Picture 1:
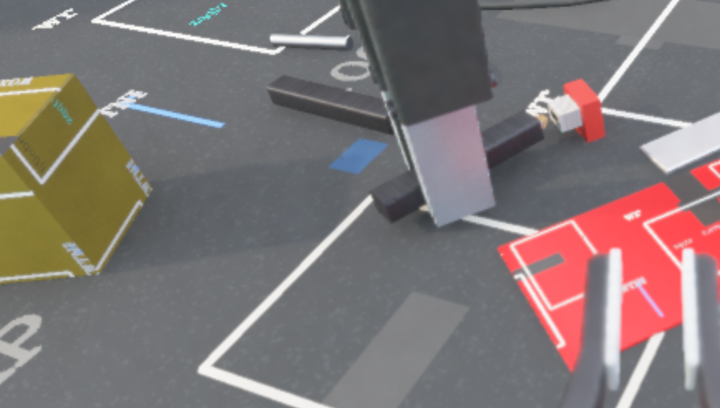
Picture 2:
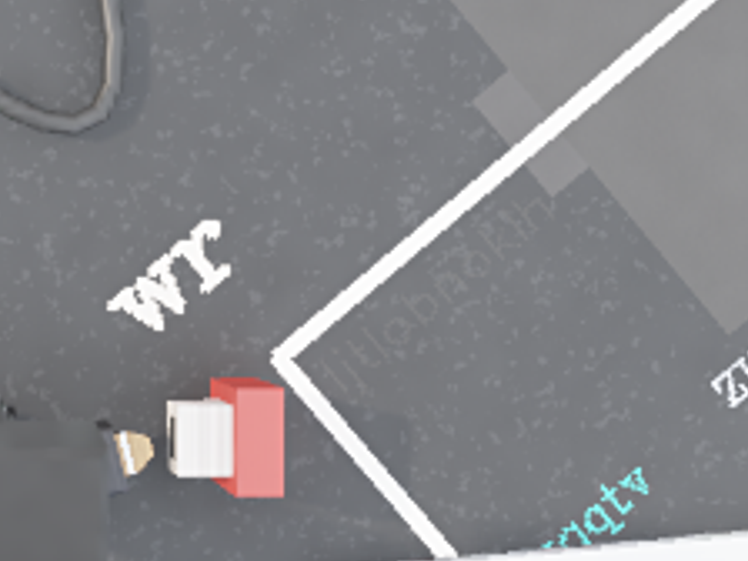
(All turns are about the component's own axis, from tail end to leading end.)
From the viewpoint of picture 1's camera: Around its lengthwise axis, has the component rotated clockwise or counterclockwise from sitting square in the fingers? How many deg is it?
counterclockwise, 10°

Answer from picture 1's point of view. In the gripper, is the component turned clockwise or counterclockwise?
counterclockwise
